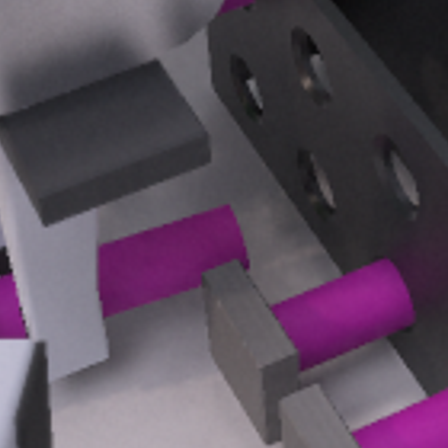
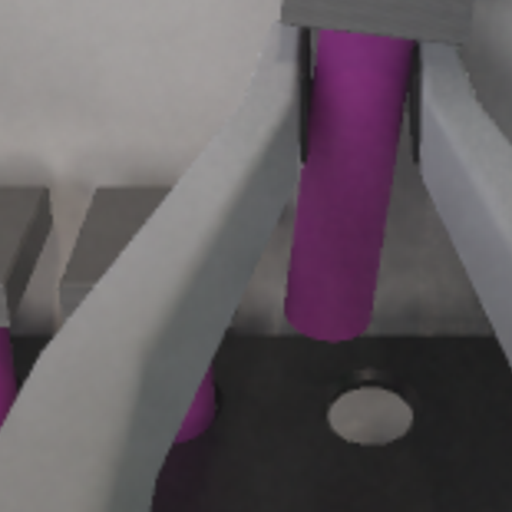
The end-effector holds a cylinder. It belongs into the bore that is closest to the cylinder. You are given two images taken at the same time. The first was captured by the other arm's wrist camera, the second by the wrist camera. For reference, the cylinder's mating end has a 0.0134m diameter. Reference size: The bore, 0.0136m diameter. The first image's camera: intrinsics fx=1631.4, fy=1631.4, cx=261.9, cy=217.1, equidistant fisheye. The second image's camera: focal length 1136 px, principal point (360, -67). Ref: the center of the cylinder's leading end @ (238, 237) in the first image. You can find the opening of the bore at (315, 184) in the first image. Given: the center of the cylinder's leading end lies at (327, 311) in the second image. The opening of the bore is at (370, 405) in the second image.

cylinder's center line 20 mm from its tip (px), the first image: (138, 269)
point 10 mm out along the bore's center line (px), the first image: (270, 203)
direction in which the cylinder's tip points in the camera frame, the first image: [0.94, -0.30, 0.14]
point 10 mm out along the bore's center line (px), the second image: (370, 355)
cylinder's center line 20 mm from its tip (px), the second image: (344, 197)
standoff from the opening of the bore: 19.9 mm
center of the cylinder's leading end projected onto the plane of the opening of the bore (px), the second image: (328, 413)
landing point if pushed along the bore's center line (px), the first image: (330, 200)

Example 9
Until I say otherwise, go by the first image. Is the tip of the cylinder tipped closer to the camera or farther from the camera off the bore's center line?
closer

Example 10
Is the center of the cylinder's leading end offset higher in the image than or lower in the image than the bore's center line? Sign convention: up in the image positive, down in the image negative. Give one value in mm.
-3.9

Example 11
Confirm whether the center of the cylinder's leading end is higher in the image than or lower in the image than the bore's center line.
lower

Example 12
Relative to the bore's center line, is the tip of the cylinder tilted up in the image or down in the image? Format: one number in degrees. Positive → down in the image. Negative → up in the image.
+4

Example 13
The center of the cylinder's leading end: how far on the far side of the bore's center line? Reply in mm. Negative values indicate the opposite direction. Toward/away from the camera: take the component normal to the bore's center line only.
-5.6

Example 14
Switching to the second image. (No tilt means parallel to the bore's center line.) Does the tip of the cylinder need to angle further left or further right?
Further right

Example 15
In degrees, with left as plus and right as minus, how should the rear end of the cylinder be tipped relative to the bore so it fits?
+7°

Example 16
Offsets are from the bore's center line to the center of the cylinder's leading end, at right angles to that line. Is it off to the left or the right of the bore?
left

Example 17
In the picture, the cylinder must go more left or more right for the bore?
More right
